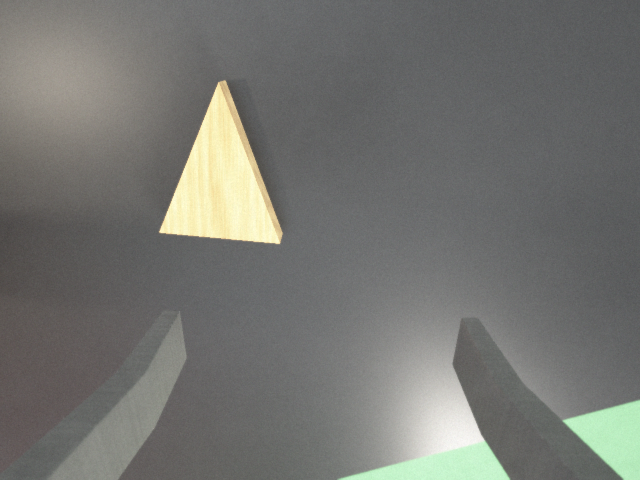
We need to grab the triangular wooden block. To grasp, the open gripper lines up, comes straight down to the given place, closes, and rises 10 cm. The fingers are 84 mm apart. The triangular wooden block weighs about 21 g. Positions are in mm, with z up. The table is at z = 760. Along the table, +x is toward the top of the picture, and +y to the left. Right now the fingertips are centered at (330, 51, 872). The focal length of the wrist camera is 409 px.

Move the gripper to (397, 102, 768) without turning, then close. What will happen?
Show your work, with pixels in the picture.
Open fingertips: (124, 79) and (303, 83)
Their height above the table: 8 mm
Way in: clear.
The fingers overlap it by 6 mm from their tips.
Width at the pads: 6 mm
Once gripped, the pads press on it about 20° from head-on.
Weight: about 21 g
Center of mass: (222, 187), 48 mm horizontally from the middle of where it's gripped
The pads can hold that.
Answer: It's held firmly, and lifts cleanly.
